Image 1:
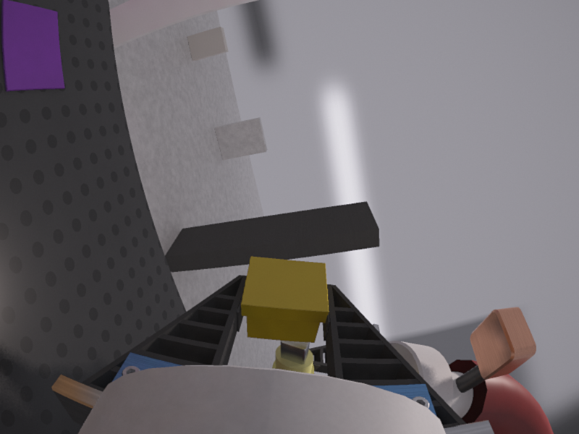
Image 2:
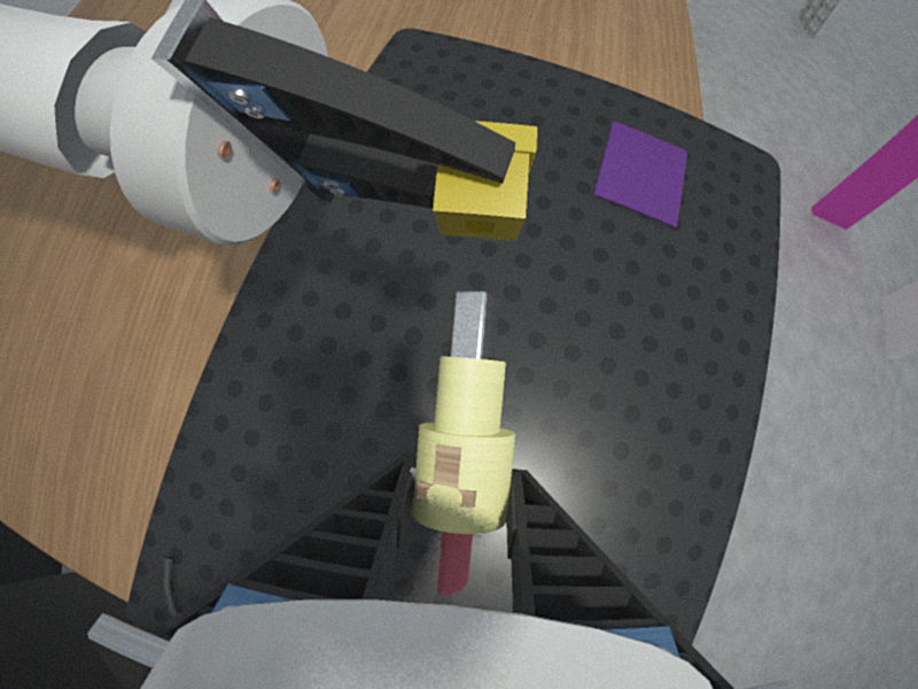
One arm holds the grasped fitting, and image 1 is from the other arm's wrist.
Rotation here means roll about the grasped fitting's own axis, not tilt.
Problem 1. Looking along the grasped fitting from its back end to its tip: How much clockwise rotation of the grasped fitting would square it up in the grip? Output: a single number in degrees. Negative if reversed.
18
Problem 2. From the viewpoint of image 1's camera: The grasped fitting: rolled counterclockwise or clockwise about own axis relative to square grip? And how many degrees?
18 deg clockwise
